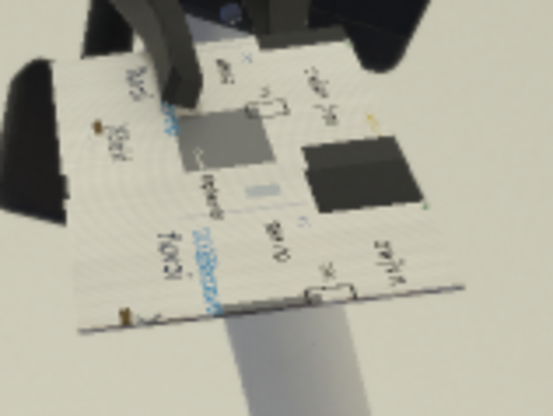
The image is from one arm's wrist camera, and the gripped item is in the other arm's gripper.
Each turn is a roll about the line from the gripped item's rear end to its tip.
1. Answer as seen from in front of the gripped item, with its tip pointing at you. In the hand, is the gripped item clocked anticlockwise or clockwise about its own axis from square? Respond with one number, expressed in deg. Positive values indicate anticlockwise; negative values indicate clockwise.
22
